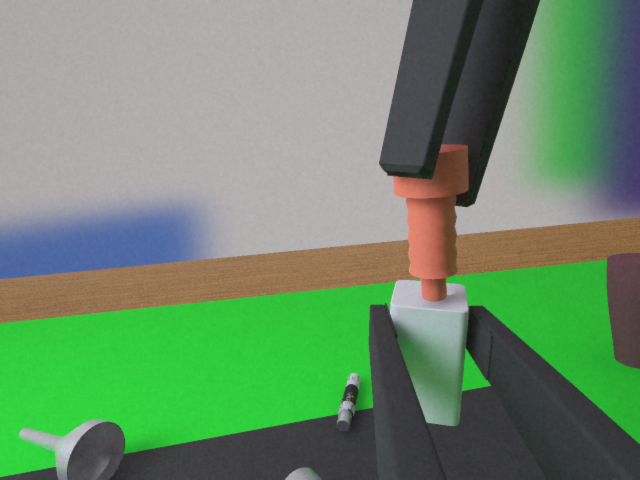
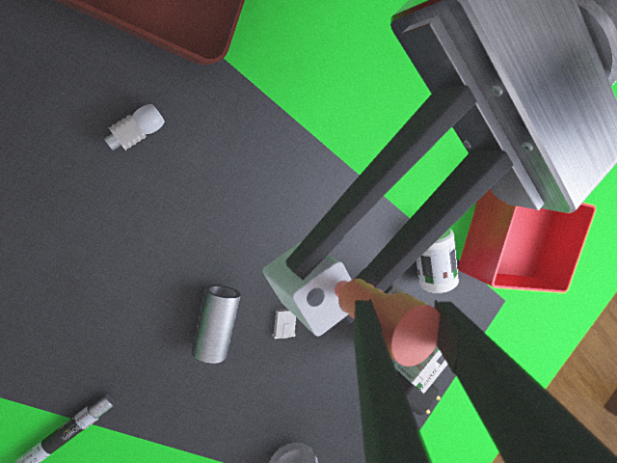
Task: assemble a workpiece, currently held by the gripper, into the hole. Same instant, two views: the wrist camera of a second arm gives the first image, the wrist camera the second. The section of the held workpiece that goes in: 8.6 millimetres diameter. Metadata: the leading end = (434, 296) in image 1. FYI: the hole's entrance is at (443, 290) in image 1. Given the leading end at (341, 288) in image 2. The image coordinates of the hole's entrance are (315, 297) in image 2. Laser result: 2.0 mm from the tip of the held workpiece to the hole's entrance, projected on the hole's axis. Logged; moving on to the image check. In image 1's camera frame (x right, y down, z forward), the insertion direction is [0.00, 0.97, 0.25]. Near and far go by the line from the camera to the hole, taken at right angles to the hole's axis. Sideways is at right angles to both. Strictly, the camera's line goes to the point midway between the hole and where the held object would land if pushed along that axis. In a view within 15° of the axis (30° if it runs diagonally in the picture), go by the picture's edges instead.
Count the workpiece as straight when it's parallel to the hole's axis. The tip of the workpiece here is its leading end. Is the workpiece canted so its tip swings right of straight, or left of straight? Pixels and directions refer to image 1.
Right

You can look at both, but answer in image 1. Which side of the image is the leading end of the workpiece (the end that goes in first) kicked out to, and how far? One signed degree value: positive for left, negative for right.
-5°

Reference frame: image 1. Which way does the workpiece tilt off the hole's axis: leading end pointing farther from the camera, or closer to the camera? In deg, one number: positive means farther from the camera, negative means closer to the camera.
3

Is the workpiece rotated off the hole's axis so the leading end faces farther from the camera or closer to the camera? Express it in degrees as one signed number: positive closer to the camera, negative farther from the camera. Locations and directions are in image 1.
-3

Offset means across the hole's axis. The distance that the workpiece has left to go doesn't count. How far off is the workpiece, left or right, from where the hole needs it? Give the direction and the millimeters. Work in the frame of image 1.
3.0 mm left

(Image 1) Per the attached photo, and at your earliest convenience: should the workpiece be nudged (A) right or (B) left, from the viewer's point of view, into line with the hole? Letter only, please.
A

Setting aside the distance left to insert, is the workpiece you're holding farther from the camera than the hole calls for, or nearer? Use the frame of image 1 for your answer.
Nearer
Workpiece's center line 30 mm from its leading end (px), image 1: (431, 211)
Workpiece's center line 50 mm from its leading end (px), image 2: (417, 335)
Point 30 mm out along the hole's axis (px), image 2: (347, 322)
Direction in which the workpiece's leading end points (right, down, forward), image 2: [-0.49, -0.23, 0.84]
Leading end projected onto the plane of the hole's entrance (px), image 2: (339, 287)
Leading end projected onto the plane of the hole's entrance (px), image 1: (433, 301)

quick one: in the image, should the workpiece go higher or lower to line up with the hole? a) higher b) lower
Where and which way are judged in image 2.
b
